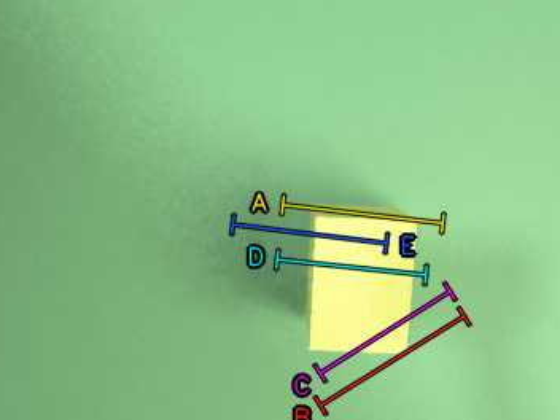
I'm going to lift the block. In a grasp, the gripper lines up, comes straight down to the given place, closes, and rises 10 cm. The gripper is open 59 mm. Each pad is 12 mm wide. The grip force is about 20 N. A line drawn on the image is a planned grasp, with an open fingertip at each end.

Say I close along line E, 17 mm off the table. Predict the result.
A finger hits the block on the way in.
